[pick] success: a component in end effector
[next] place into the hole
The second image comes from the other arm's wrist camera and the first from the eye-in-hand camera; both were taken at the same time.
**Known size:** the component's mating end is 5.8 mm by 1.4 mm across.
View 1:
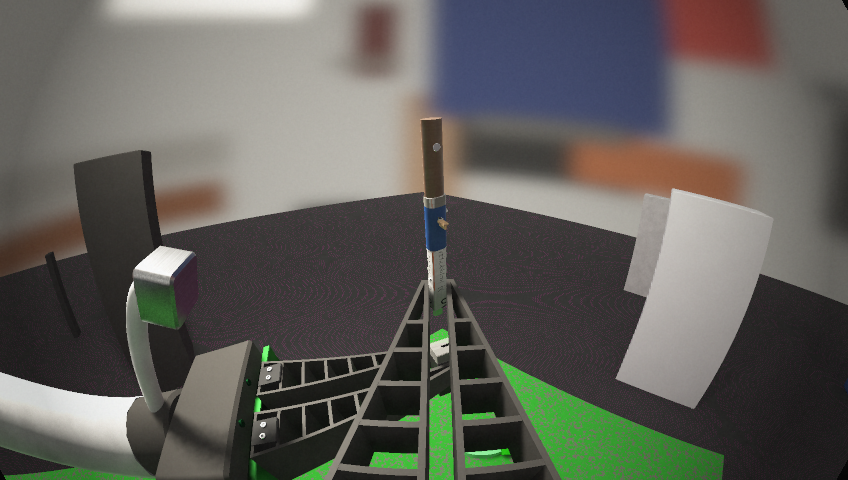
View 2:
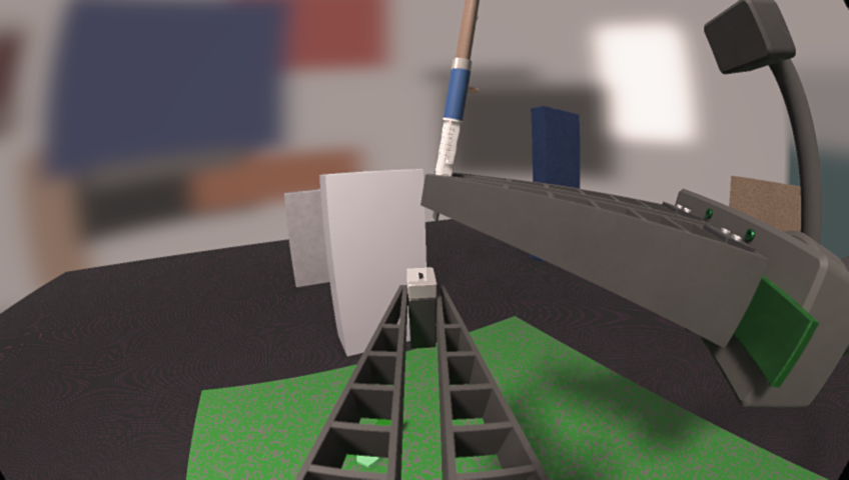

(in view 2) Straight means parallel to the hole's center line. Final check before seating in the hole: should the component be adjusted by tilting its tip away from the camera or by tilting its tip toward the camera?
It should be adjusted by tilting its tip 1.5° toward the camera.
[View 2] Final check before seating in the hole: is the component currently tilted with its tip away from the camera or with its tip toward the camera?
It is tilted with its tip 1.5° away from the camera.
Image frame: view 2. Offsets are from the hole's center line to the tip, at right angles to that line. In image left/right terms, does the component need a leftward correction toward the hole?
Yes
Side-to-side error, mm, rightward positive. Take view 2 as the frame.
6.4 mm
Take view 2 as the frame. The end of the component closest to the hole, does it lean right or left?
It leans left.
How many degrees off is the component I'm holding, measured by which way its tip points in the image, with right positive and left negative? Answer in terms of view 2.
-9.5°
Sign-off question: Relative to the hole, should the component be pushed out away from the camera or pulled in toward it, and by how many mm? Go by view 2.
Out away from the camera, 5.4 mm
